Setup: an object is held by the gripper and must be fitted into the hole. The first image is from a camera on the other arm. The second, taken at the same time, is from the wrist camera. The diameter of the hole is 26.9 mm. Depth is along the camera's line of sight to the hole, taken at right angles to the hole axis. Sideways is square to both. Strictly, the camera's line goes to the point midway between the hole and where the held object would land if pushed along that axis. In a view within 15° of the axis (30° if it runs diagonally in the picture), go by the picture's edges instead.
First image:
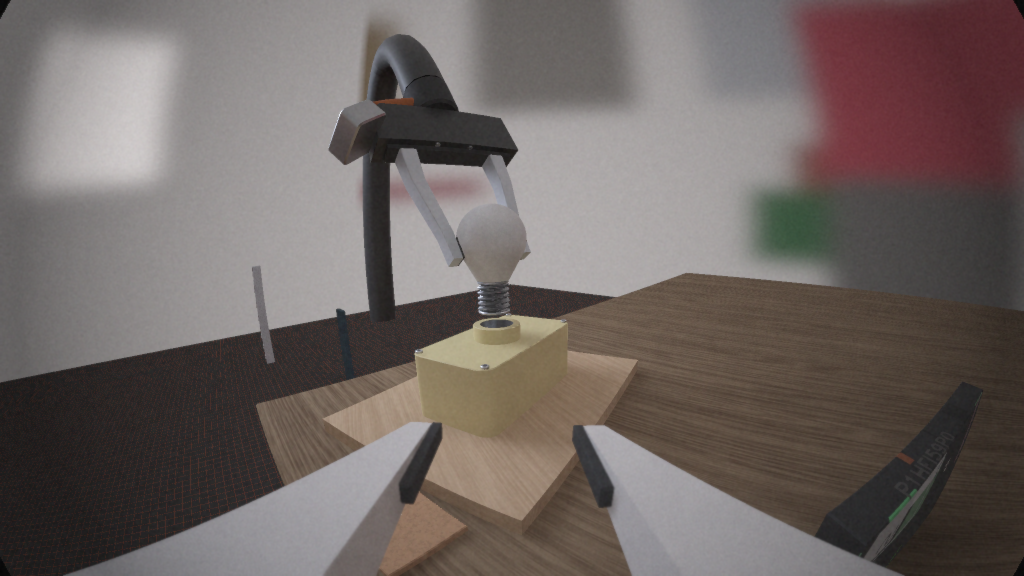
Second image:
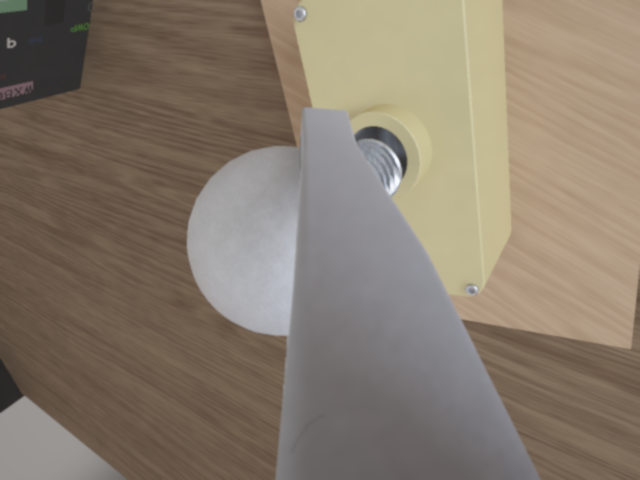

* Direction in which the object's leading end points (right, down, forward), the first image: [0.03, 0.99, 0.16]
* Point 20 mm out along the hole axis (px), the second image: [352, 177]
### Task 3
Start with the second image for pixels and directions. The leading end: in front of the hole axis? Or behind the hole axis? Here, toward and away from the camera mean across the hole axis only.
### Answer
In front
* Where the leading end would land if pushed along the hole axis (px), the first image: [494, 322]
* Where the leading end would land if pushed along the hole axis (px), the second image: [382, 161]
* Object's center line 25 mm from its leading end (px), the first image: [492, 281]
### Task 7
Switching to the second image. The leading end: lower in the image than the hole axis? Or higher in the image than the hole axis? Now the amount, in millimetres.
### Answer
2.5 mm lower
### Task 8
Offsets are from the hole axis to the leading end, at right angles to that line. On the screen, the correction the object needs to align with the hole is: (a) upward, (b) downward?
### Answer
(a) upward
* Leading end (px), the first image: [494, 312]
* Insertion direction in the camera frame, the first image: [0.03, 0.99, 0.16]
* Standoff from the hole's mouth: 8.9 mm
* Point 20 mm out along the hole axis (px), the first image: [495, 299]
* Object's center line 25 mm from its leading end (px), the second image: [340, 195]
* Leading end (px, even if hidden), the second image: [372, 169]
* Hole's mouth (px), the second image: [376, 158]
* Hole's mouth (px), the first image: [496, 323]
